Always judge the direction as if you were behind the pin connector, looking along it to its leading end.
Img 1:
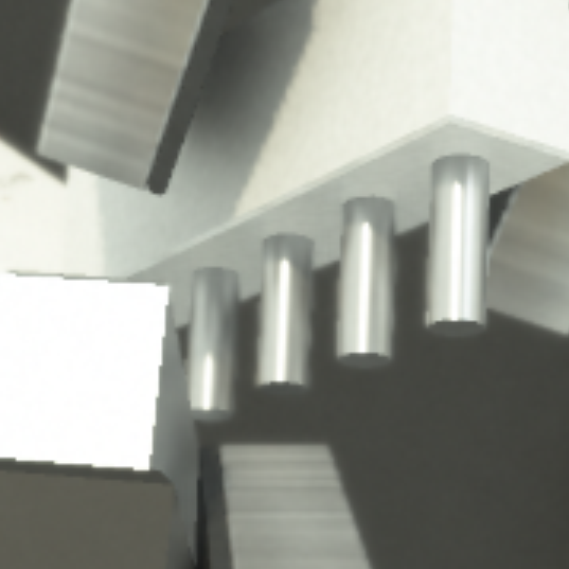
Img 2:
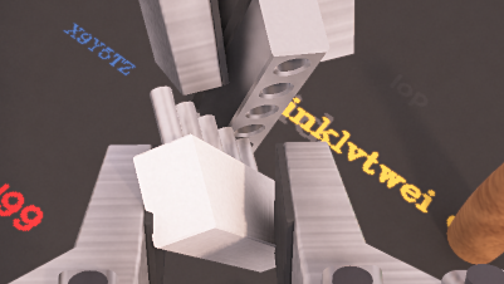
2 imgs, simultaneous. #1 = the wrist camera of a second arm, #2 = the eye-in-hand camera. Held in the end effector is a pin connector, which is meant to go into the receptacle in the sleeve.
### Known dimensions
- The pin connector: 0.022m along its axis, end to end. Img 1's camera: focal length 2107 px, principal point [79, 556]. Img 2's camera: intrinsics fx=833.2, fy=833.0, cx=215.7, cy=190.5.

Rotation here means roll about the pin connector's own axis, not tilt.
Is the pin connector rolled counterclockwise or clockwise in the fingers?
counterclockwise
